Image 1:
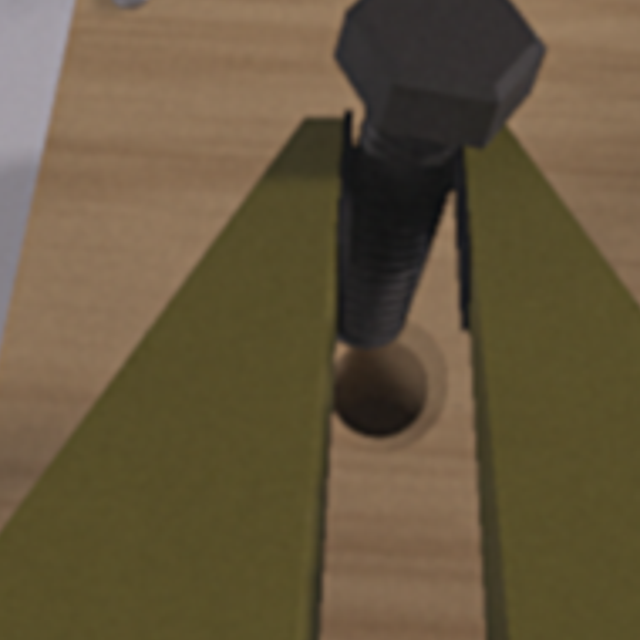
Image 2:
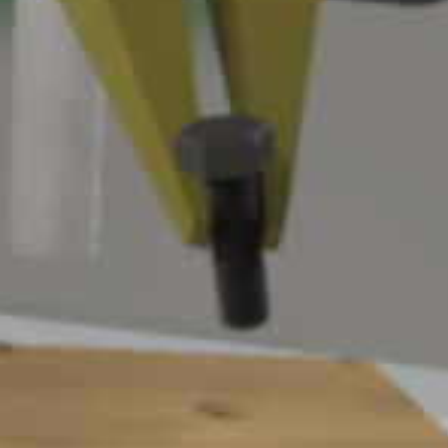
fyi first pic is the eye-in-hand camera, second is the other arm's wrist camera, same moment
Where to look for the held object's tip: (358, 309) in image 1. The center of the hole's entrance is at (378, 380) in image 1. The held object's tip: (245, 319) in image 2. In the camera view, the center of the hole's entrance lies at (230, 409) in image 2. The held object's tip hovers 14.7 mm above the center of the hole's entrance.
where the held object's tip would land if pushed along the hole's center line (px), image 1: (361, 375)
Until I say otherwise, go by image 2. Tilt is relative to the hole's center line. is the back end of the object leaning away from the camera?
no
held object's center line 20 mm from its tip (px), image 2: (231, 199)
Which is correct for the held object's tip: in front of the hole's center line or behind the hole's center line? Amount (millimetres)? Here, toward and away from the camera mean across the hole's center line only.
0 mm
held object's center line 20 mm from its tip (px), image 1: (414, 133)
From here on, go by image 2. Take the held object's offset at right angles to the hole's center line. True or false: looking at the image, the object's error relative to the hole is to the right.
True
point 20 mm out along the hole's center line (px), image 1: (375, 288)
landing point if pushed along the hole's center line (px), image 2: (239, 410)
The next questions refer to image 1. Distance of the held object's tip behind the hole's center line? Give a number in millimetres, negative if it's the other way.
1
